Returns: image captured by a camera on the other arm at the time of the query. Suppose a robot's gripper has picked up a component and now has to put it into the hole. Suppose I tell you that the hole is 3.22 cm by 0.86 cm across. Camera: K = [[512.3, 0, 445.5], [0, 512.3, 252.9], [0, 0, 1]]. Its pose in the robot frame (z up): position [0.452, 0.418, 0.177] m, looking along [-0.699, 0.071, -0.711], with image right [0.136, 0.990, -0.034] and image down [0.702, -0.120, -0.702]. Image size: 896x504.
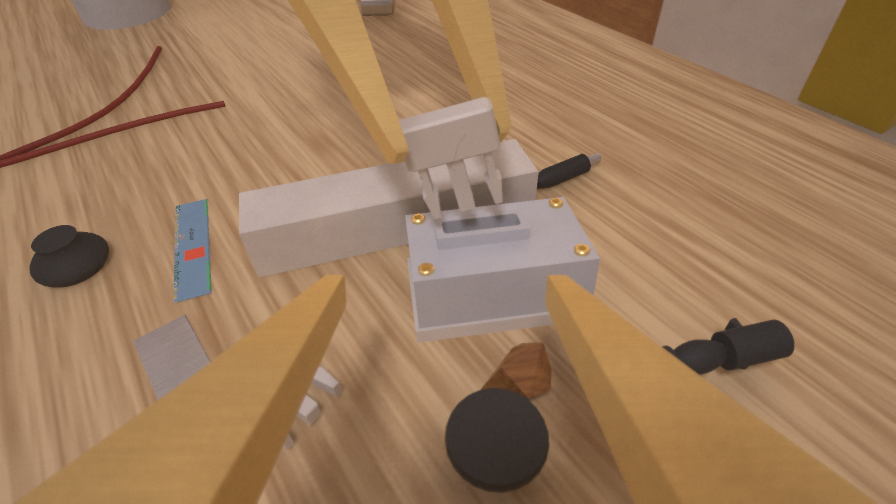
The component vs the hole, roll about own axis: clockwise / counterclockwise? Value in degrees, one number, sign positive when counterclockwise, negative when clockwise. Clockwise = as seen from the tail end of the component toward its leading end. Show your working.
Across its leading end, its midline runs from [433, 213] to [501, 196]
Matched to the hole, that would run from [433, 215] to [501, 195]
So it's rolled about 4° clockwise
So: -4
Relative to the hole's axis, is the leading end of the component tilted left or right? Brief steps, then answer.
Leading end at [467, 205]
30 mm back along its center line: [449, 140]
If it were straight, that would be at [465, 135]
The difference has a component of 16.1 px left
At about 2.77 px/mm, that's 16.1 / 2.77 = 5.8 mm
Its tail end leans asin(5.8 / 30) = 11° that way, so its leading end points right
So: right
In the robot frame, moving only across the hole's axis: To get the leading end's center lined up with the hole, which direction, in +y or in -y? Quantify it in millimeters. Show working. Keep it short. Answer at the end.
Move right ≈ 5.4 mm, along [0.16, 0.99, 0.02]
Move away from the camera ≈ 3.4 mm, along [-0.98, 0.16, -0.12]
y: 5.4 × 0.99 + 3.4 × 0.16 = 5.9 mm
So: +y, 5.9 mm
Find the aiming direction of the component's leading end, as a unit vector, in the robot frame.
[0.09, 0.20, -0.98]
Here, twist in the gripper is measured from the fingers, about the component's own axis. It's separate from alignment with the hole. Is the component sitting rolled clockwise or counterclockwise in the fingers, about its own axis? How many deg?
clockwise, 23°
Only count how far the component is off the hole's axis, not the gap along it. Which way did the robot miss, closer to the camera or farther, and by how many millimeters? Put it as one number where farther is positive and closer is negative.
-3.4 mm
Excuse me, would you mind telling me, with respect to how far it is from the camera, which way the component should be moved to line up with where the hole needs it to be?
Farther from the camera
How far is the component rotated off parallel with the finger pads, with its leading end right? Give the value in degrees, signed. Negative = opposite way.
+16
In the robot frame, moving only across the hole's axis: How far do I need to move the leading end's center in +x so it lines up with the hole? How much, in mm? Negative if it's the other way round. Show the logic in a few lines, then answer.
Move right ≈ 5.4 mm, along [0.16, 0.99, 0.02]
Move away from the camera ≈ 3.4 mm, along [-0.98, 0.16, -0.12]
x: 5.4 × 0.16 + 3.4 × -0.98 = -2.5 mm
So: -2.5
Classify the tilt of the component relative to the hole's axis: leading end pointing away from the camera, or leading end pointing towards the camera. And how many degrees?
away, 3°
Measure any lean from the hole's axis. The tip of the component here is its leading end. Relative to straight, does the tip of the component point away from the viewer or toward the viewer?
away
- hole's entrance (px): [480, 223]
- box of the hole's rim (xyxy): [441, 213, 521, 233]
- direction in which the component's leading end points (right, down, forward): [0.24, 0.73, 0.64]
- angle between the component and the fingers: 51°
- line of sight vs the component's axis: 54°
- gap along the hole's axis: 11.2 mm
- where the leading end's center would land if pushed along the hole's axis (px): [467, 228]
